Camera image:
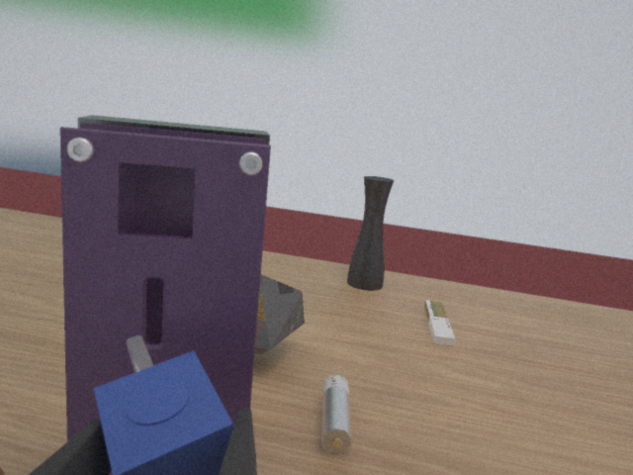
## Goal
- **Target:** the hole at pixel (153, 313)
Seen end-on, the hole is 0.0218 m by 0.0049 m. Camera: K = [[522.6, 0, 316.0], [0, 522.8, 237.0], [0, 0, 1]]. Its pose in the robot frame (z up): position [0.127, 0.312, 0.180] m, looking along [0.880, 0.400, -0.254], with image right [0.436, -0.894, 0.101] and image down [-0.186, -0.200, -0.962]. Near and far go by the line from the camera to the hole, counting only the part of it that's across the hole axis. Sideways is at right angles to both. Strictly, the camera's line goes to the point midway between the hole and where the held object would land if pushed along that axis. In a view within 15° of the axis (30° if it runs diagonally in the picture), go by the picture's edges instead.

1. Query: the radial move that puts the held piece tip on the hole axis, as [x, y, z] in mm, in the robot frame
[1.2, -1.7, 12.3]

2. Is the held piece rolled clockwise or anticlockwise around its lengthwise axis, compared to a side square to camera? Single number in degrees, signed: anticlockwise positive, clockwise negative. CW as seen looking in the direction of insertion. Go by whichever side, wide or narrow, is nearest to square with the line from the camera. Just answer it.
-3
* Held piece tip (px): [141, 365]

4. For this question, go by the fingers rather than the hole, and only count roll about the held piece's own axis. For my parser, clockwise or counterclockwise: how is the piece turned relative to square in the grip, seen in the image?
counterclockwise

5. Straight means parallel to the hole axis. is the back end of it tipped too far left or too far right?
right

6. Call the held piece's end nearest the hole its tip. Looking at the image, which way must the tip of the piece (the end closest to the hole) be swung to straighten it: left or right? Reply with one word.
right
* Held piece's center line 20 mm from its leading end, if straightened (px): [129, 403]

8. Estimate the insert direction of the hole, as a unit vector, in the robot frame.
[0.82, 0.58, 0.00]
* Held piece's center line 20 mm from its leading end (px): [156, 407]

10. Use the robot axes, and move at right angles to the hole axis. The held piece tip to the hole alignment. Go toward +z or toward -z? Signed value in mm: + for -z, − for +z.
-12

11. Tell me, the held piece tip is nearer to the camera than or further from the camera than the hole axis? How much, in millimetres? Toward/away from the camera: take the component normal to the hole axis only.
12 mm further
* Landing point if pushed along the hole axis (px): [146, 350]

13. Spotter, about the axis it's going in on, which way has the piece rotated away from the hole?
Counterclockwise

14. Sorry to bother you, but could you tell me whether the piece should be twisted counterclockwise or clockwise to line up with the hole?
Clockwise
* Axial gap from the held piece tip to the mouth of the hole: 9 mm
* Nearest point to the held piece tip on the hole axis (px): [149, 326]
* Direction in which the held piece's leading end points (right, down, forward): [-0.47, -0.36, 0.80]
